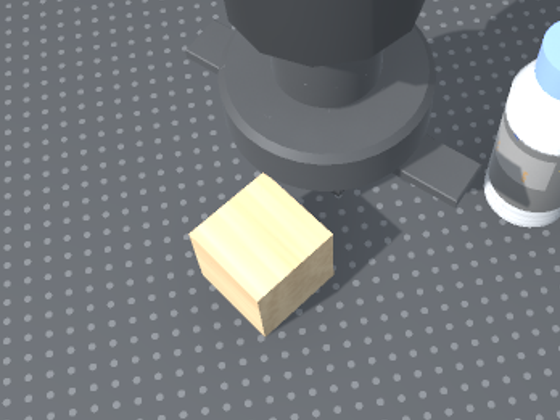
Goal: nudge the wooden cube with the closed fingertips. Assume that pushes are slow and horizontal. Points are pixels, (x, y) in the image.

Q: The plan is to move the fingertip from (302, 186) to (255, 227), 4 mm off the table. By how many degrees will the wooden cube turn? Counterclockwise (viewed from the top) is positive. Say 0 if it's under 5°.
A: 23
